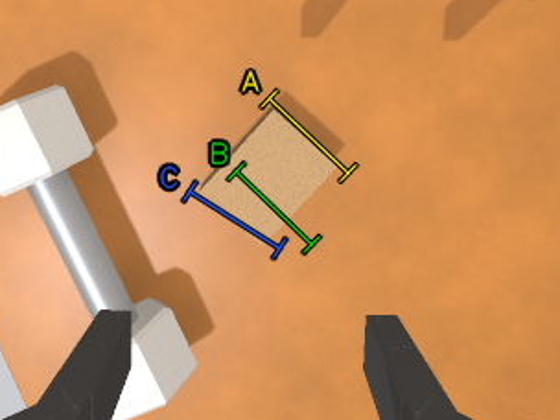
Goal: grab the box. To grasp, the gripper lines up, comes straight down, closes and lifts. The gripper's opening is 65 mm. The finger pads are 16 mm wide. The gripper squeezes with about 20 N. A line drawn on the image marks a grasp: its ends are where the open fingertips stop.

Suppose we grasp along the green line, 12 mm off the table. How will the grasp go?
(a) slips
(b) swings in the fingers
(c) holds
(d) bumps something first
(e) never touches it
d
